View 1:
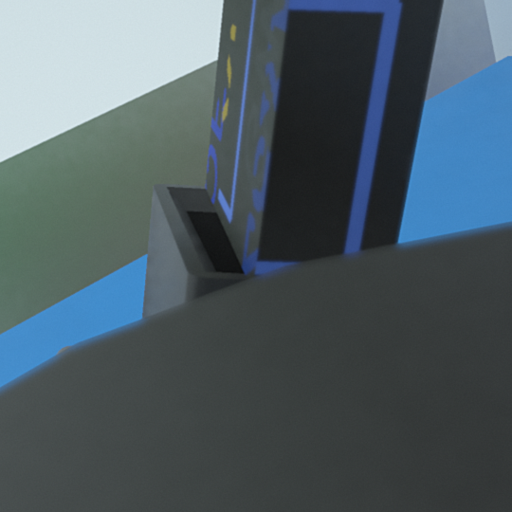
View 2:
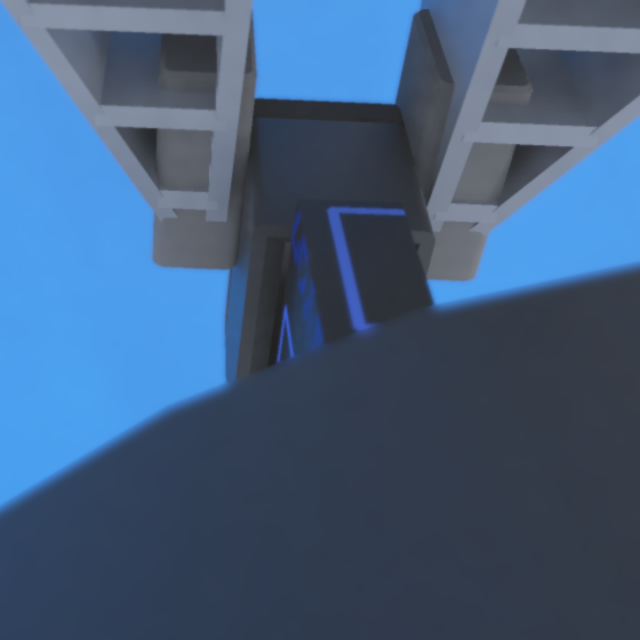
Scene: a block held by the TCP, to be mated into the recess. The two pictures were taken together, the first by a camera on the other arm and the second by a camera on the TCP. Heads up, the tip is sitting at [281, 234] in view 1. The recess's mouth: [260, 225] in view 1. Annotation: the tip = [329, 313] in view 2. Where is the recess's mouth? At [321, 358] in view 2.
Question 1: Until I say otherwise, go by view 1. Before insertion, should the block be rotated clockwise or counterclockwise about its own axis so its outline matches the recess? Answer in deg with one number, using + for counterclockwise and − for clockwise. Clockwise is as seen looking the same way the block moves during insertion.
0
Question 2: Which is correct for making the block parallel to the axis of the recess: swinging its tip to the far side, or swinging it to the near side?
Near side
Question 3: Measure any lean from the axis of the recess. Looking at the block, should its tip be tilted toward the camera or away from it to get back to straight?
toward
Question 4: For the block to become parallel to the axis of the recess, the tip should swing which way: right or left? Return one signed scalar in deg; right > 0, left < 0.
0
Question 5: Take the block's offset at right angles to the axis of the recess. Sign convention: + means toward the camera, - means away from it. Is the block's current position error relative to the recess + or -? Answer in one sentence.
The error is +.
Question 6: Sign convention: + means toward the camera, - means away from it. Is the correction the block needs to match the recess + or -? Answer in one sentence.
The correction is -.
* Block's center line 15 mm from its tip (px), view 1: [307, 43]
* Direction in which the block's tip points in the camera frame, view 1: [-0.03, 0.92, 0.39]
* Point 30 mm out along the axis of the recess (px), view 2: [351, 615]
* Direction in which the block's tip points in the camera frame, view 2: [0.03, -0.61, 0.79]
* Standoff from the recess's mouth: 1 mm
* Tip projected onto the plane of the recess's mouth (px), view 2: [328, 306]
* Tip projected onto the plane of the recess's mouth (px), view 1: [279, 247]
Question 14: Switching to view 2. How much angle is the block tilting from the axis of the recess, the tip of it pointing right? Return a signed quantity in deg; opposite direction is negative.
-2
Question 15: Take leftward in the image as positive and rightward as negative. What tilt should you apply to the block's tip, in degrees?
-2°
